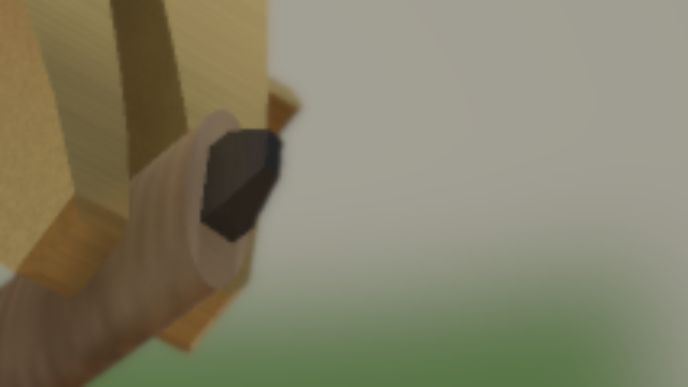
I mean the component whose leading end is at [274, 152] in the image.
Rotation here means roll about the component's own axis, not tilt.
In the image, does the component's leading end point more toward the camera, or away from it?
Toward
